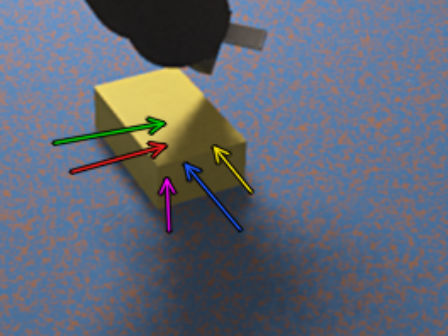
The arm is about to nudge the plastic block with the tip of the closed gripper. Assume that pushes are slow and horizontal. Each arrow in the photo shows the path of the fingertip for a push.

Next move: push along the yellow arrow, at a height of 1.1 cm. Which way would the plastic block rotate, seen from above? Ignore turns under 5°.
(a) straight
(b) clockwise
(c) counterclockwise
c
